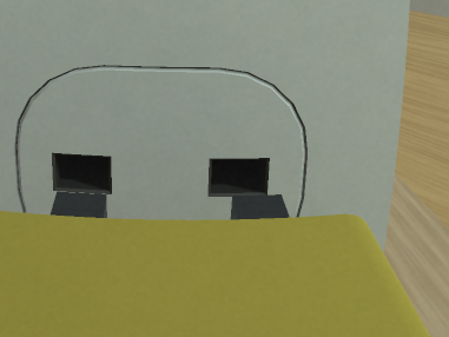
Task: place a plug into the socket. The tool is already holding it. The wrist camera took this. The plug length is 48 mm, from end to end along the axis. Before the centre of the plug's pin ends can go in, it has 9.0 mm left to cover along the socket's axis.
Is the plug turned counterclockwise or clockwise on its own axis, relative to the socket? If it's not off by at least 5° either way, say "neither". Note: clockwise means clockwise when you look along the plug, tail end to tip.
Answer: neither

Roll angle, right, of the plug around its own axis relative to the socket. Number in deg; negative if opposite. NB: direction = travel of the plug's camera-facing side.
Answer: 1

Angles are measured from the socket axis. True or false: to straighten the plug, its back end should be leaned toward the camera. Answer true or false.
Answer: true

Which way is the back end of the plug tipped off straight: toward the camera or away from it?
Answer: The back end is tipped away from the camera.

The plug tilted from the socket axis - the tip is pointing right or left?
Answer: left

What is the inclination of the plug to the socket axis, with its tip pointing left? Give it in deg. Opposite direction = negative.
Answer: 2

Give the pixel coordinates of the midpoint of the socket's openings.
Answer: (159, 177)

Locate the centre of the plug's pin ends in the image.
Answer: (169, 207)

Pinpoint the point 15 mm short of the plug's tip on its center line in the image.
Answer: (171, 277)

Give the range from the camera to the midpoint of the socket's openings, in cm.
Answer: 9.3 cm

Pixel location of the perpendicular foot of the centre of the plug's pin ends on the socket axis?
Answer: (157, 207)
